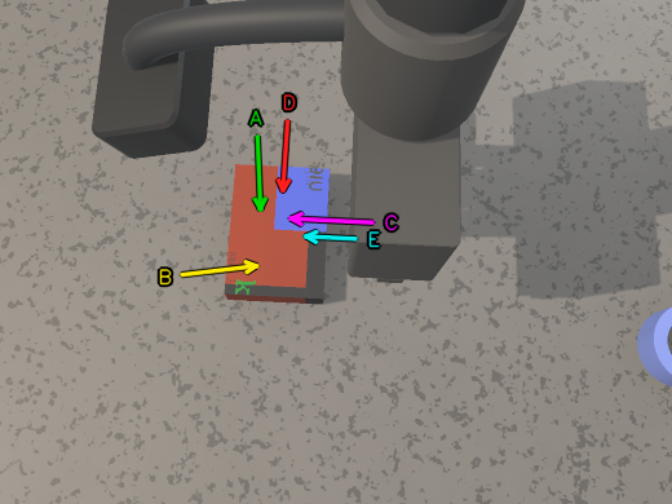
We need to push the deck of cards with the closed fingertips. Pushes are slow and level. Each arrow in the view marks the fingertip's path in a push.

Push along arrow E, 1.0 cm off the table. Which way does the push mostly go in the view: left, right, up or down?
left

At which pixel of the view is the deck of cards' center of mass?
(279, 234)

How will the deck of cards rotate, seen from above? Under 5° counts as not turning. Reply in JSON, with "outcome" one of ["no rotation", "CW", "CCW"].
{"outcome": "no rotation"}
